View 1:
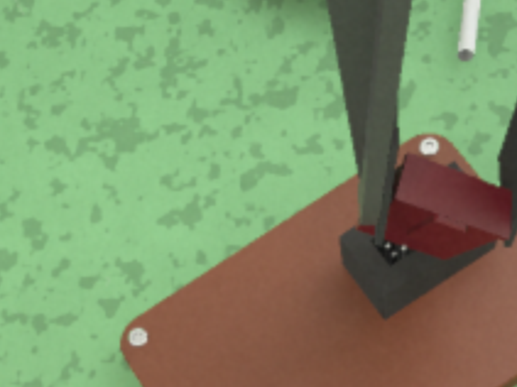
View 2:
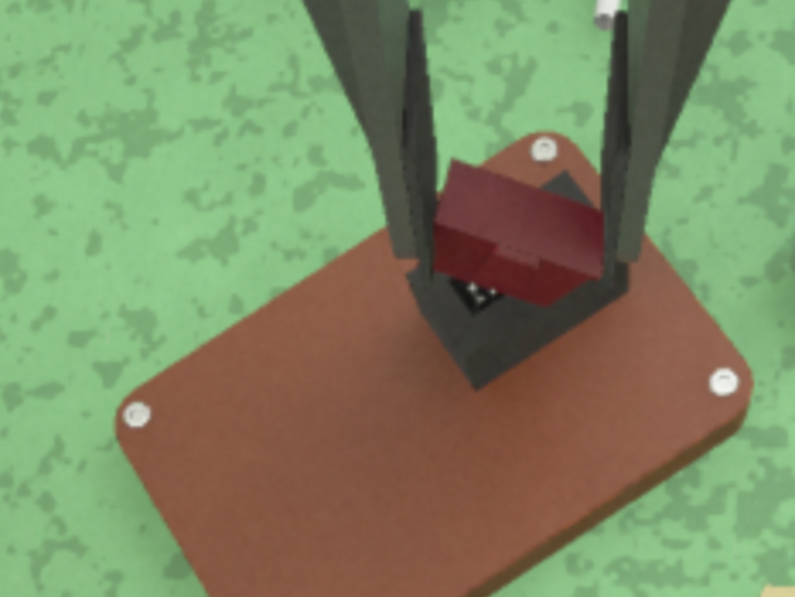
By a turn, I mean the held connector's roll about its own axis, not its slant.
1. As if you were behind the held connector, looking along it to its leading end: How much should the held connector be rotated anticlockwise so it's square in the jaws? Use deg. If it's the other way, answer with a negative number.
+15
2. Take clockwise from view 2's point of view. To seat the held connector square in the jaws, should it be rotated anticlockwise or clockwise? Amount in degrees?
anticlockwise, 15 degrees
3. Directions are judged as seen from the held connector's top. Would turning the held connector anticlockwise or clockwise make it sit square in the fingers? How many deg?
anticlockwise, 15 degrees
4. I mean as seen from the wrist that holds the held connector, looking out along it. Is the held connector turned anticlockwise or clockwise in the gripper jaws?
clockwise
